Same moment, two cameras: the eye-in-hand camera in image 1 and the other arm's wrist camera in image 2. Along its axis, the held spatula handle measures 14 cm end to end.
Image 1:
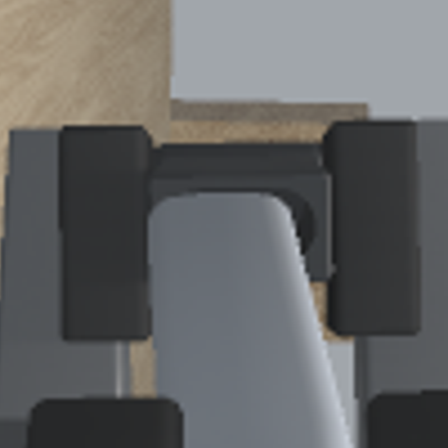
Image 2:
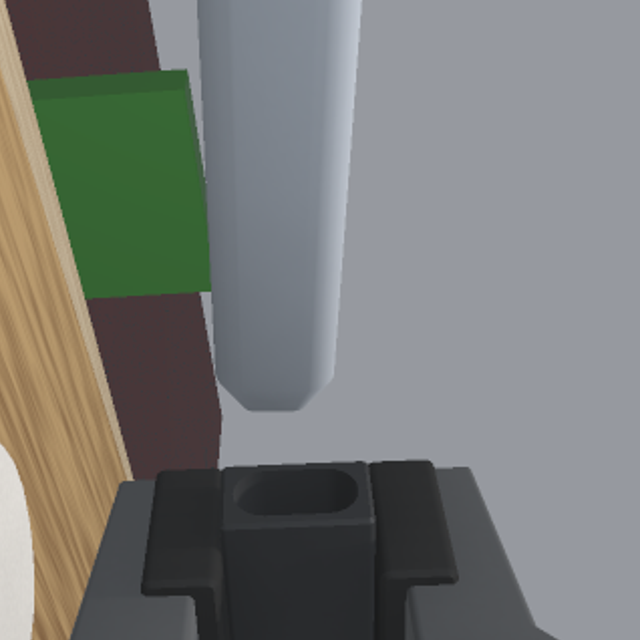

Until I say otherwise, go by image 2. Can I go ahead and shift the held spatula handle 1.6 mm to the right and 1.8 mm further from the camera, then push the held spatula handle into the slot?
No. That move goes the wrong way. Tilt the held spatula handle's tail end 3° to the left and 13° further from the camera, pivoting on its leading end. Shift the held spatula handle 1.6 mm to the right and 1.8 mm nearer to the camera. Then push it straight in.
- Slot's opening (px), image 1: (239, 227)
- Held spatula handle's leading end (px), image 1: (217, 211)
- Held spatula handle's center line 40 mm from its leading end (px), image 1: (246, 399)
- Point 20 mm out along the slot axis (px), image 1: (239, 244)
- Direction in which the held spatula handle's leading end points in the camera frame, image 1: [-0.06, -0.24, 0.97]
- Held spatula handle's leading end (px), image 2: (274, 399)
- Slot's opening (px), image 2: (295, 491)
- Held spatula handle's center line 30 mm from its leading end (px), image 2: (277, 131)
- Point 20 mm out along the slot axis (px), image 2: (288, 316)
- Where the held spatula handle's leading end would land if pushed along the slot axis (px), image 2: (278, 479)
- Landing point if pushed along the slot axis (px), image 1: (218, 205)
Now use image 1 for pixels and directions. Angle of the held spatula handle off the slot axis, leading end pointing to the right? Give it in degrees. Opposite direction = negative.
-3
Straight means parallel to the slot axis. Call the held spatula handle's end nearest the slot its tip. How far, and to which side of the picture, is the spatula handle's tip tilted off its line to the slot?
3° to the left
